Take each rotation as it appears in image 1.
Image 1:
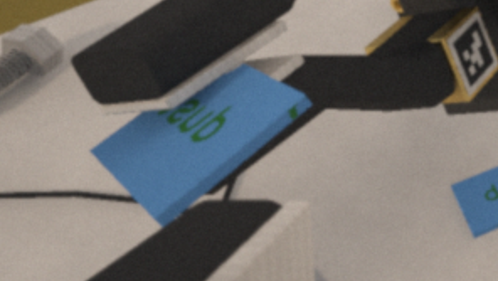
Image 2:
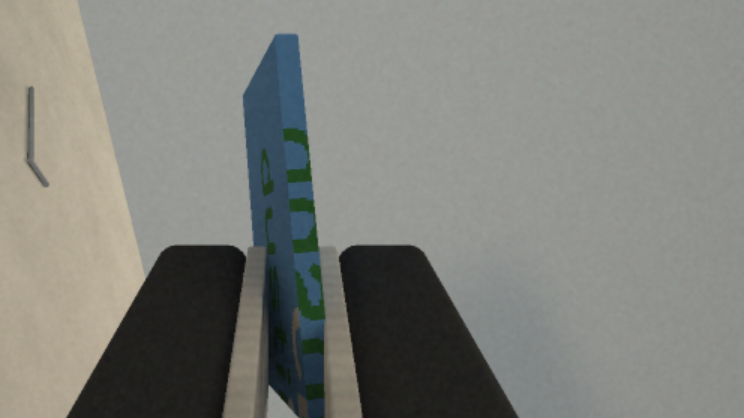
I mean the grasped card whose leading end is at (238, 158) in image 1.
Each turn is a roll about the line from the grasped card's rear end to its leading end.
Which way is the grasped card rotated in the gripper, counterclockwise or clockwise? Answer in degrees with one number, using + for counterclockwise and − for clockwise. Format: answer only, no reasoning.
11

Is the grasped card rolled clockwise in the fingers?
no
